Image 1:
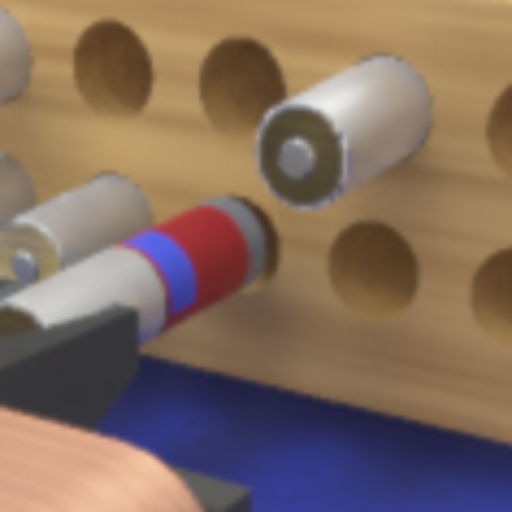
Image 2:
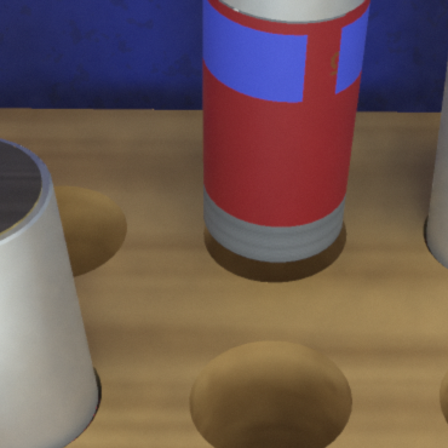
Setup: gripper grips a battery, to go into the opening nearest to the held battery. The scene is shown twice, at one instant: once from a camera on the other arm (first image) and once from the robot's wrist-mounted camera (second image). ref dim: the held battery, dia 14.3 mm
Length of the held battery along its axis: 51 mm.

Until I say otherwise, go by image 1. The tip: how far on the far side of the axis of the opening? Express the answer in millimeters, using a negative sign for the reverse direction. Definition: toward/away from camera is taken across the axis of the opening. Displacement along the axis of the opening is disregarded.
-0.9
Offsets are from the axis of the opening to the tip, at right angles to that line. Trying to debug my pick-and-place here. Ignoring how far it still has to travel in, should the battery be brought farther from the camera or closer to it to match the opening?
Farther
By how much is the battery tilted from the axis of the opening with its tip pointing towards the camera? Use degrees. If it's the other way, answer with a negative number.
3
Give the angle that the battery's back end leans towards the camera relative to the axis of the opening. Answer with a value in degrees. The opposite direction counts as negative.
-3
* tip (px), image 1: (228, 242)
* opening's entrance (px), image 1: (238, 244)
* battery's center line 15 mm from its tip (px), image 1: (170, 273)
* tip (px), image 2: (273, 217)
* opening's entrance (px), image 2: (275, 233)
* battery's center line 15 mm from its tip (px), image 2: (281, 88)
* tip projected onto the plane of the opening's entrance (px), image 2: (273, 241)
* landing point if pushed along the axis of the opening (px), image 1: (239, 236)
